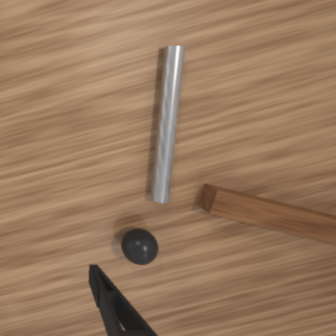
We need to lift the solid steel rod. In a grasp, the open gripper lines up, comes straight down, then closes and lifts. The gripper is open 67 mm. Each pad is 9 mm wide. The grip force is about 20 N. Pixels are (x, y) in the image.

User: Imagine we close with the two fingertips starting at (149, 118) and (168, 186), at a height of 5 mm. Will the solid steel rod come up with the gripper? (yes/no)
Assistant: no
